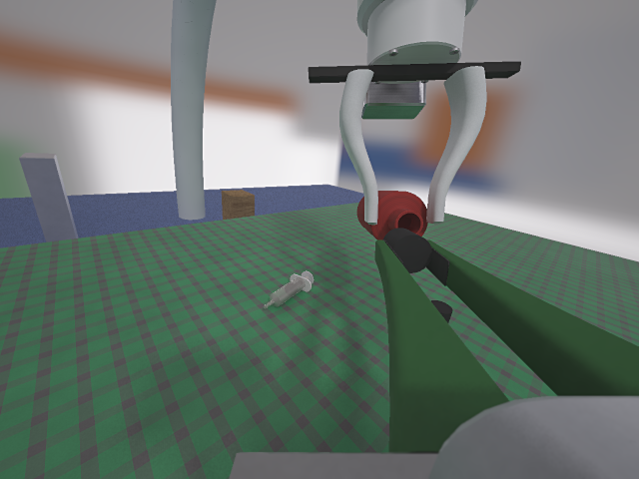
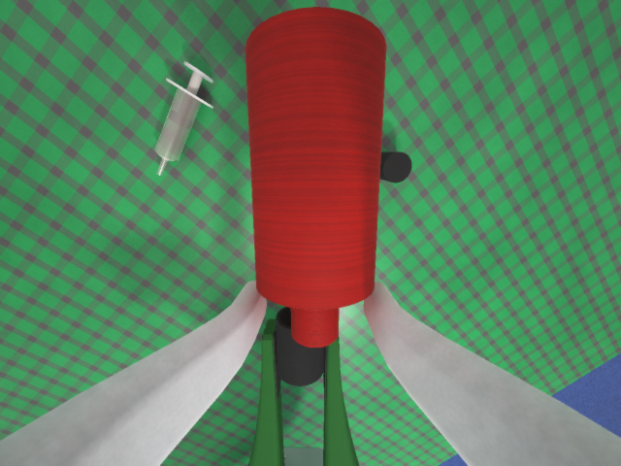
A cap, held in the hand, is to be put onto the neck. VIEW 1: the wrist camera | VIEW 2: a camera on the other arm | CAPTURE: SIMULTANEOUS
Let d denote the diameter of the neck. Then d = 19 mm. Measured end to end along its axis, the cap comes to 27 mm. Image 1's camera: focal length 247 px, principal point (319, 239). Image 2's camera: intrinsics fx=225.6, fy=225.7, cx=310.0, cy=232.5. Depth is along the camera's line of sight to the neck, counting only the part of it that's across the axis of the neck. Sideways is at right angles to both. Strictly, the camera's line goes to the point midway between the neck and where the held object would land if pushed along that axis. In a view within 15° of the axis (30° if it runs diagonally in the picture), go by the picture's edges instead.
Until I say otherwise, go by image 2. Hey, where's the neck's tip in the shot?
(314, 332)
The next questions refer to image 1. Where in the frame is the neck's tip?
(409, 224)
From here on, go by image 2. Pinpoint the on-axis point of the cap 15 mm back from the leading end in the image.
(300, 344)
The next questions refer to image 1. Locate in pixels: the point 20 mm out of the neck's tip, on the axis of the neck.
(420, 229)
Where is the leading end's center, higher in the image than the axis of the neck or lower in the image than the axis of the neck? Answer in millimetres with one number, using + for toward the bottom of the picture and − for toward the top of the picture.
+14.9
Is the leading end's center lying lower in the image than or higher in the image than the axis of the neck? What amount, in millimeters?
14.9 mm lower
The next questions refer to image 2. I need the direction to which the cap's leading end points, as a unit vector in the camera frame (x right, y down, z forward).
[0.02, -0.98, -0.18]
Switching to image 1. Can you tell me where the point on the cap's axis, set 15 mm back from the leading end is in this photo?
(405, 249)
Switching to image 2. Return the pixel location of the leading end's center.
(301, 315)
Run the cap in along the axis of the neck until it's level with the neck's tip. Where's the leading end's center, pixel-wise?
(301, 314)
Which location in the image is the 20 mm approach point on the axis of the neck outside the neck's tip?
(314, 375)
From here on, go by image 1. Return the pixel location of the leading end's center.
(398, 244)
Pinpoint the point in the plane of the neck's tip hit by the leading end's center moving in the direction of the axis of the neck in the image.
(398, 244)
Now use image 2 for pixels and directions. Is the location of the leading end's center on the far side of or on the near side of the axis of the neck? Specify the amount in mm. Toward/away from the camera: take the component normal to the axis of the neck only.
13.7 mm to the far side
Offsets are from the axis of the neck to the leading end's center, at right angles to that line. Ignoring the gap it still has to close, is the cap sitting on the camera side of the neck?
No
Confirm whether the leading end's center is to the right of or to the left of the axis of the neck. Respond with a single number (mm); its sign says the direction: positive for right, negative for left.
-5.9
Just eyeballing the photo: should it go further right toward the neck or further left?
It should go further right.
